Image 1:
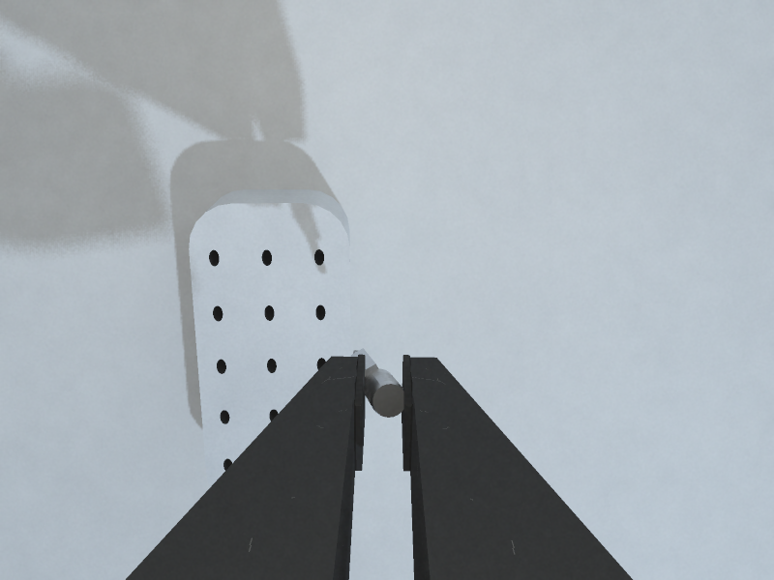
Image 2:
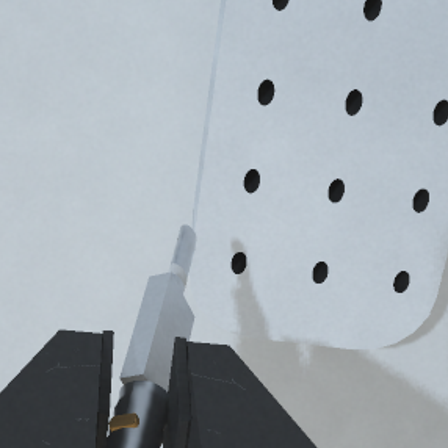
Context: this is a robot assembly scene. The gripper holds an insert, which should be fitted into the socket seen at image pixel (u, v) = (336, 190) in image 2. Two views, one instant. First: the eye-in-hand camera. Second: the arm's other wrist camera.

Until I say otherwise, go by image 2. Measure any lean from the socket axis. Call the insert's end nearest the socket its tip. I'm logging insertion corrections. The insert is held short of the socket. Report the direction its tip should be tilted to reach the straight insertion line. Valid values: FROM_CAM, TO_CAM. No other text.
FROM_CAM
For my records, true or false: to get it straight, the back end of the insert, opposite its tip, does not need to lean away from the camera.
True
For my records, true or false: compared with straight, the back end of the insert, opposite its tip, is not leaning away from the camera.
False
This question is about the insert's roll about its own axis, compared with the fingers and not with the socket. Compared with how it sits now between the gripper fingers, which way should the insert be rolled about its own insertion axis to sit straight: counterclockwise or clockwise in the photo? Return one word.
clockwise
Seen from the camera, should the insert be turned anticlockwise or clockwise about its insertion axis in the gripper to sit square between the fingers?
Clockwise
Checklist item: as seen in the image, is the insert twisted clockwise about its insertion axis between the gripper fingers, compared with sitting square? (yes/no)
No
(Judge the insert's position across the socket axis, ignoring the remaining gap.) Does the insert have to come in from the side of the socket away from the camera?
No
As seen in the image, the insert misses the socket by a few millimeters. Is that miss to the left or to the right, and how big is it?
To the left, 23.0 mm
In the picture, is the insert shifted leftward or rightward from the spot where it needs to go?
It's shifted leftward.
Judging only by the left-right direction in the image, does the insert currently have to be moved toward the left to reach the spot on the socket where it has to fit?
No
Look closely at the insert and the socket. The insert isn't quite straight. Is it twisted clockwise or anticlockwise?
anticlockwise
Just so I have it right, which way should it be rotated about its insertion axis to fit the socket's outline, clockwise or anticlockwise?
Clockwise
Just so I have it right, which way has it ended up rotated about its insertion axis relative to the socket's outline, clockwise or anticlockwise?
Anticlockwise
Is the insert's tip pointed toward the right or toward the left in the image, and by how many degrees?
Toward the right, 9°
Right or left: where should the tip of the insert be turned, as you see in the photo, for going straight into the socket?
left
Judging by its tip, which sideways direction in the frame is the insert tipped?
Right
